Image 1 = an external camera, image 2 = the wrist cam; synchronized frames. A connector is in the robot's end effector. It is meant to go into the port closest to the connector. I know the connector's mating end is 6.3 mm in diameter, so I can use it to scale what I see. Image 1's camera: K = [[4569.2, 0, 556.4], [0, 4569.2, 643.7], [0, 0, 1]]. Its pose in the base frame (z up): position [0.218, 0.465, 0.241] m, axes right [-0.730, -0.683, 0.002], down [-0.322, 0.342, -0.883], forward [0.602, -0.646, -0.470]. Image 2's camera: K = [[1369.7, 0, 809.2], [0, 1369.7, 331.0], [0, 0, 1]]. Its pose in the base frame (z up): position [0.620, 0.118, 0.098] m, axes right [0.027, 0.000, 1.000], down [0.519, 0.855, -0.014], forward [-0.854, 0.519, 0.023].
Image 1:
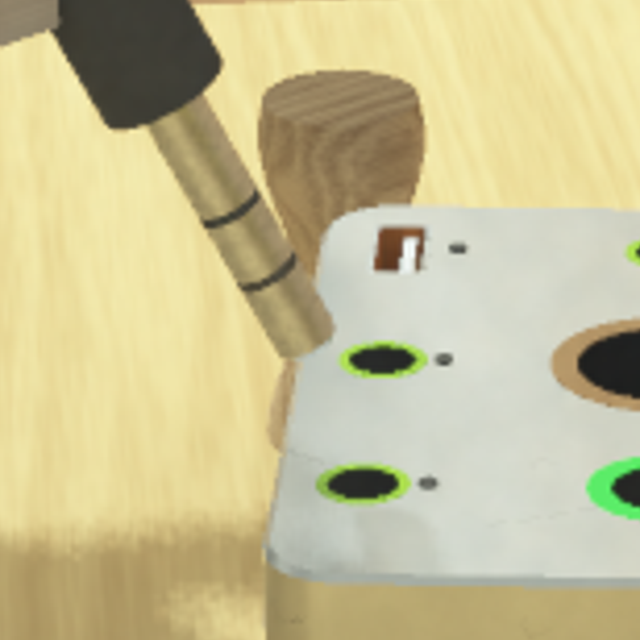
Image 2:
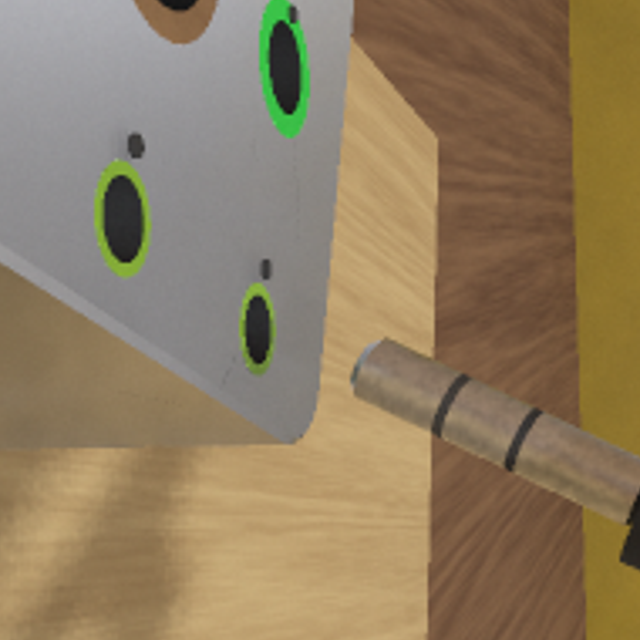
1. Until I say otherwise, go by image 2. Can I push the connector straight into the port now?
Not yet. Swing the connector's rear end 26° toward the top of the picture and 4° further from the camera, pivoting on its leading end. Shift the connector 3 mm toward the top of the picture and 6 mm further from the camera. Then push it straight in.
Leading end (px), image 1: (311, 347)
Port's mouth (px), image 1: (363, 483)
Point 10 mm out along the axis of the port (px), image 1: (361, 389)
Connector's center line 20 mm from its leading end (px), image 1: (213, 178)
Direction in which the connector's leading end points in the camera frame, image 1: [0.43, 0.76, 0.48]
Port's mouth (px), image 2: (257, 329)
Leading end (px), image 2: (363, 363)
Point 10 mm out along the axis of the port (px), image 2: (359, 328)
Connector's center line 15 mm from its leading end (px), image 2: (506, 431)
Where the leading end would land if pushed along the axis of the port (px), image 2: (233, 365)
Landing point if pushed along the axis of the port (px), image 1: (314, 461)

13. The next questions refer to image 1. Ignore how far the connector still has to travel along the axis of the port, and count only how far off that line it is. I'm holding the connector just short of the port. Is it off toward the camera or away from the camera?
It's off away from the camera.

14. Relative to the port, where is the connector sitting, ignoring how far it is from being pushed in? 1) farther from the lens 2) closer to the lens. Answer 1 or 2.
1
